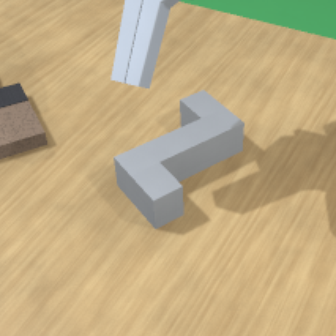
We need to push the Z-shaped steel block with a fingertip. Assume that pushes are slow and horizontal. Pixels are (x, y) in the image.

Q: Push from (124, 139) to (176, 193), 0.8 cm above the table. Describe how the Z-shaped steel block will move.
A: It slides, and turns counterclockwise by about 20° (seen from above).
